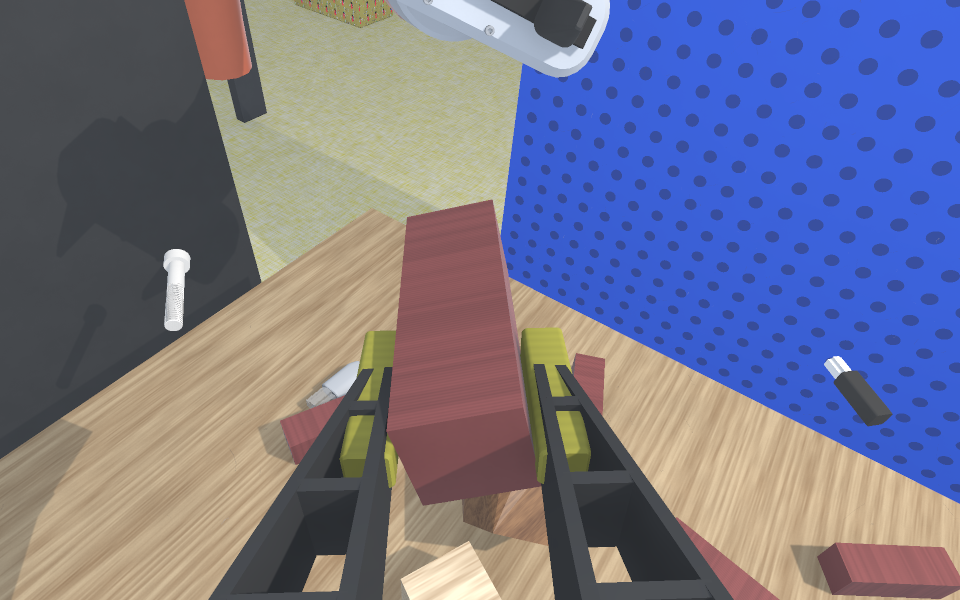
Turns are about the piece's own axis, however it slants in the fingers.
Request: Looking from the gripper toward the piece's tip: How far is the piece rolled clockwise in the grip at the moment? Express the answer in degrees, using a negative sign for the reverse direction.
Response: -12
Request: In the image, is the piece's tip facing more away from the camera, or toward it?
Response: Away
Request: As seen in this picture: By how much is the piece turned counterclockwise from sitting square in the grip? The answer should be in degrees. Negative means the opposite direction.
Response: +12
